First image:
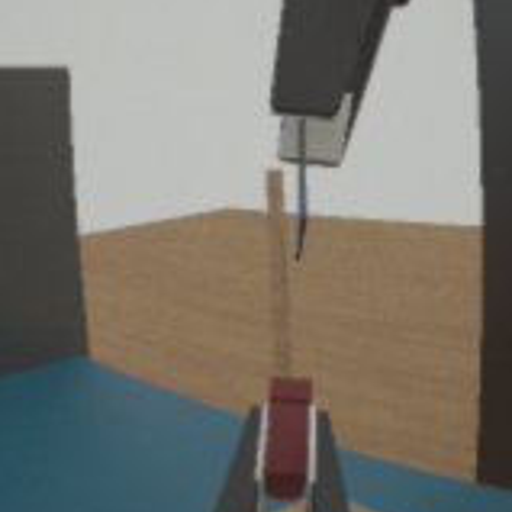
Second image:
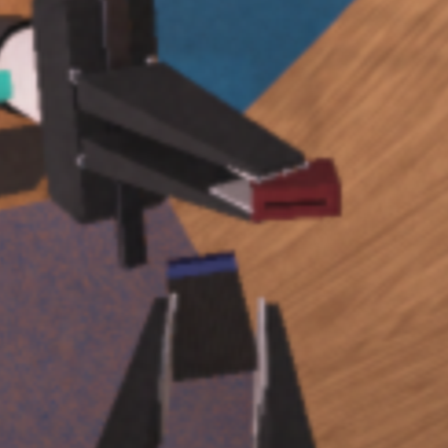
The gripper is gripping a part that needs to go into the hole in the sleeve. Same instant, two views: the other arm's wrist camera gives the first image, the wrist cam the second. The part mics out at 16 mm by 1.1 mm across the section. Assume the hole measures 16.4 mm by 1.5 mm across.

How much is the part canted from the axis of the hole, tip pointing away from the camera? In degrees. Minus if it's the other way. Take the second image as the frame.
2
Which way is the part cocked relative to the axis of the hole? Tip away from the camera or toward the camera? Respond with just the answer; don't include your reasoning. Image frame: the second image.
away
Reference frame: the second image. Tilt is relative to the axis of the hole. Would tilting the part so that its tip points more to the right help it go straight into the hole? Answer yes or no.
yes
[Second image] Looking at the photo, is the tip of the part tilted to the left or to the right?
To the left.
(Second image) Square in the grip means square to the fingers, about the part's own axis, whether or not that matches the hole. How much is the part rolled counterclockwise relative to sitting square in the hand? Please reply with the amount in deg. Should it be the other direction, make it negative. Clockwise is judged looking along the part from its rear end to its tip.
10
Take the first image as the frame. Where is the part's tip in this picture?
(301, 240)
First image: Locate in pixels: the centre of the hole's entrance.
(290, 394)
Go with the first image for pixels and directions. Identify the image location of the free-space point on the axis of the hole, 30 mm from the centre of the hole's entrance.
(296, 285)
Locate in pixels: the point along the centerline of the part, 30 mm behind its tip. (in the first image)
(302, 147)
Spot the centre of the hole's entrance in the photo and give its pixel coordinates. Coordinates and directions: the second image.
(296, 204)
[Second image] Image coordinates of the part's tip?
(200, 257)
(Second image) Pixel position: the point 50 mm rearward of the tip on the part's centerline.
(216, 367)
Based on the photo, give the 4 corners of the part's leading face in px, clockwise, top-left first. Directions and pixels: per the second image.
(166, 259), (233, 250), (234, 254), (167, 263)
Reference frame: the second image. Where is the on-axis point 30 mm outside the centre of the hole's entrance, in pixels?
(304, 253)
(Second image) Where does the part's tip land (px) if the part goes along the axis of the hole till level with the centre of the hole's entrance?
(205, 210)
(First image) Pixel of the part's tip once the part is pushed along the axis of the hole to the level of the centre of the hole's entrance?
(294, 357)
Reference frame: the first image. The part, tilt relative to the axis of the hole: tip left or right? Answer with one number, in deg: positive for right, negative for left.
2
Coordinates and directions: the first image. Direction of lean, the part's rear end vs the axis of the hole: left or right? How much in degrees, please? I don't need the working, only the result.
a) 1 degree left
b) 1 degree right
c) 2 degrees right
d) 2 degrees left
d
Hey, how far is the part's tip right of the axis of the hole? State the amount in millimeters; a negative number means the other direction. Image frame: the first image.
0.5
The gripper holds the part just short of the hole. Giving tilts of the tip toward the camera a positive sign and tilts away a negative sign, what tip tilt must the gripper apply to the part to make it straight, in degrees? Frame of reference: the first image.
-6°
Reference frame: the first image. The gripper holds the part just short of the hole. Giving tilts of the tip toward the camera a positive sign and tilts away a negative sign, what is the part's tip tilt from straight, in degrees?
+6°
